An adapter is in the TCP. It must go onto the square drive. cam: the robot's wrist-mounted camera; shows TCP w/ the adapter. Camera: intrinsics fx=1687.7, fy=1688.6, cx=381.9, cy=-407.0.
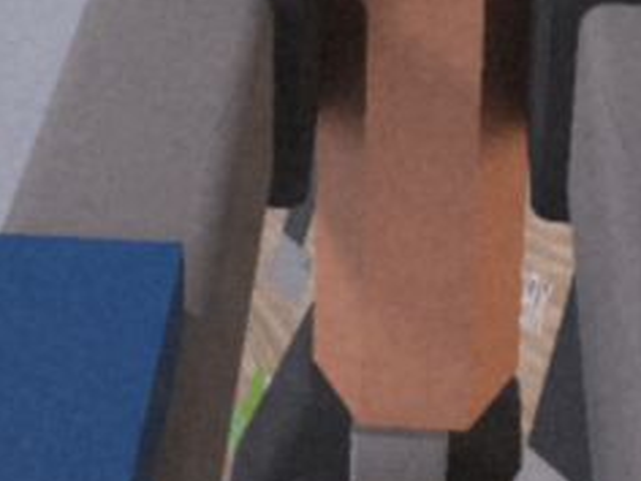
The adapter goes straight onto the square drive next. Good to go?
Not yet. Swing the adapter's back end 6° nearer to the camera, pivoting on its leading end. Shift the adapter 0.8 mm to the left and 1.3 mm nearer to the camera. Then guide it straight on.
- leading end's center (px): (415, 367)
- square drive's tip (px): (401, 399)
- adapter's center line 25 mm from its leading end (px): (425, 31)
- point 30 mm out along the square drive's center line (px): (422, 19)
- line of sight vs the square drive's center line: 44°
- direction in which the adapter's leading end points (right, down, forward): [-0.02, 0.97, 0.24]
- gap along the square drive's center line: 1.6 mm
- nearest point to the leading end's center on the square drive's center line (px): (402, 380)
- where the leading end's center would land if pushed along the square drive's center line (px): (414, 385)
